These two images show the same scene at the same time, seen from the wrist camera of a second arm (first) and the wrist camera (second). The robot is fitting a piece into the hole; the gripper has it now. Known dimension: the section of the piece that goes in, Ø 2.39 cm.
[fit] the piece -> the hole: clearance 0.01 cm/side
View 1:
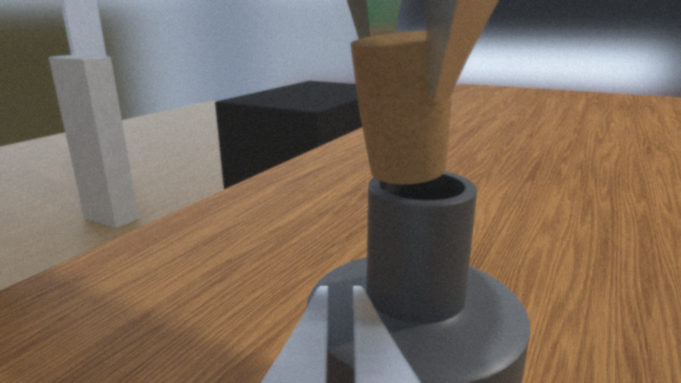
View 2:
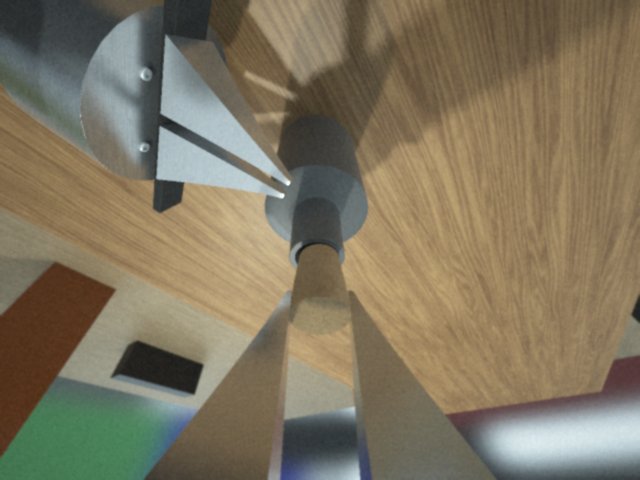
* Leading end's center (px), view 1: (407, 169)
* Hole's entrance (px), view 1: (421, 184)
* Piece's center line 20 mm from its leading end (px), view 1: (404, 98)
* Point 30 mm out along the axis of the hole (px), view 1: (428, 76)
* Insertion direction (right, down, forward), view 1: [0.01, 0.93, 0.36]
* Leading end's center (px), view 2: (319, 259)
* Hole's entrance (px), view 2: (317, 258)
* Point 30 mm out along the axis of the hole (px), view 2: (317, 306)
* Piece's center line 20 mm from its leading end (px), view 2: (319, 288)
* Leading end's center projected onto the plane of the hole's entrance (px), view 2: (319, 252)
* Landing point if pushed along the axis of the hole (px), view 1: (407, 185)
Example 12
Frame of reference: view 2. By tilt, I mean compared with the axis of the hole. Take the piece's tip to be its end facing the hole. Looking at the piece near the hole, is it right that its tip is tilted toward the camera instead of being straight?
No
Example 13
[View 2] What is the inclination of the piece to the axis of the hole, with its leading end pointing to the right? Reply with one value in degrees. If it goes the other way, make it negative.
0
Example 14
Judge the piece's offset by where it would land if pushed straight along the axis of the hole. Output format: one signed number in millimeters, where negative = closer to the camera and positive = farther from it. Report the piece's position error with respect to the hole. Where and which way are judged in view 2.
-4
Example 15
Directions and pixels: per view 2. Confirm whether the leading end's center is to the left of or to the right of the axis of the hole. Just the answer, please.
Right
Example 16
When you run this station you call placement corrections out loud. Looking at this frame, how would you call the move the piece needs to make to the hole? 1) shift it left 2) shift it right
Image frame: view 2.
1
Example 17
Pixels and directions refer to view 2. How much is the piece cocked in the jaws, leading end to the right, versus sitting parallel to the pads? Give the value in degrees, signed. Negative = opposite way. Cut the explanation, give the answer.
-1
